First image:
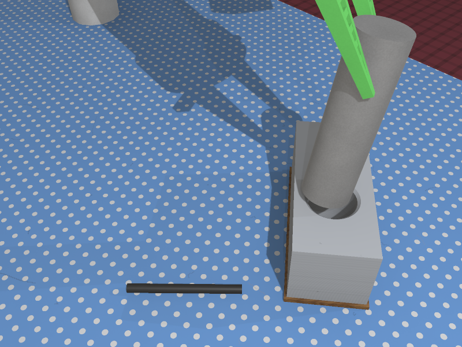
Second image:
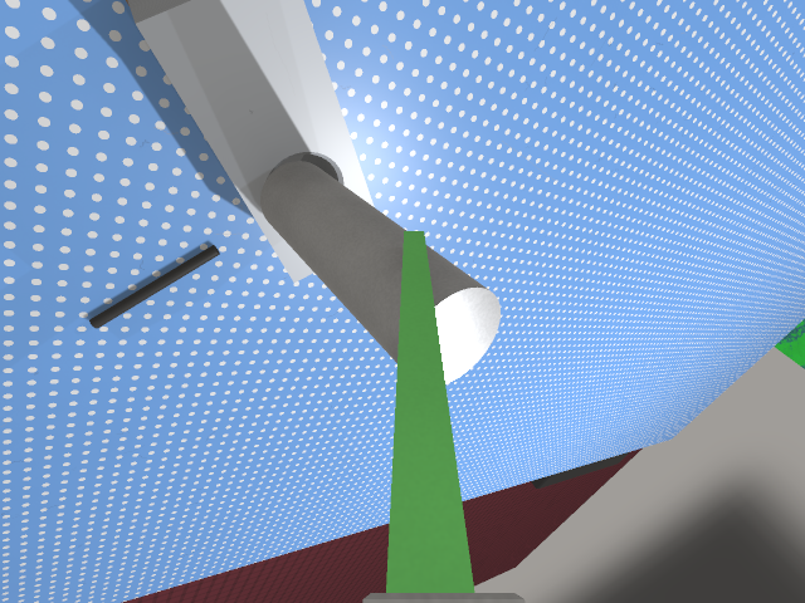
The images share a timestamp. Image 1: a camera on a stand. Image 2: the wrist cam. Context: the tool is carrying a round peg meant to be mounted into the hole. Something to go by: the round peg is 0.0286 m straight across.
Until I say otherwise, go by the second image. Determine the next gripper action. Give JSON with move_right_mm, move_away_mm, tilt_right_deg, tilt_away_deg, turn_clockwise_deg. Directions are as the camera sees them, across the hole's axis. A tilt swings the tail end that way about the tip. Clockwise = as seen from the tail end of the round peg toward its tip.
{"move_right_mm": 4.1, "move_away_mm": 1.7, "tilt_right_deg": -9, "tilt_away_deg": 5, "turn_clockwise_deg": 0}
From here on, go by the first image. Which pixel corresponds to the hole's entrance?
[332, 198]
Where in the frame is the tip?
[325, 191]
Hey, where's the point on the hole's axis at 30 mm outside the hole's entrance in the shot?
[339, 159]
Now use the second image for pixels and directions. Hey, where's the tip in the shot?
[297, 198]
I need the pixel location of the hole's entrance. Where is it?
[305, 191]
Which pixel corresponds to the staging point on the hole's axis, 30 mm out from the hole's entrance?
[332, 232]
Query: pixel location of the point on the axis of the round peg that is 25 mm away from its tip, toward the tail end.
[325, 223]
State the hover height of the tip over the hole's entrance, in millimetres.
4
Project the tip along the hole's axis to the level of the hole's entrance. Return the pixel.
[294, 193]
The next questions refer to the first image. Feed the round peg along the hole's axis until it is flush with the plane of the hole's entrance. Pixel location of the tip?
[325, 195]
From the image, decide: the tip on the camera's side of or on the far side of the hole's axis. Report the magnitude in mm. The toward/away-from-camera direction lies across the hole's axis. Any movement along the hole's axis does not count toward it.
1 mm to the far side
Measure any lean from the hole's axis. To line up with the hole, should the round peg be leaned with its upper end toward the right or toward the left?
Its upper end should be leaned toward the left.
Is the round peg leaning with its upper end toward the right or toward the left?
Its upper end is leaning toward the right.
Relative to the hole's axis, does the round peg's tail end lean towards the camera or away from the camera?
away
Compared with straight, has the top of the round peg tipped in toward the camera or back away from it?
It has tipped 7 degrees back away from the camera.
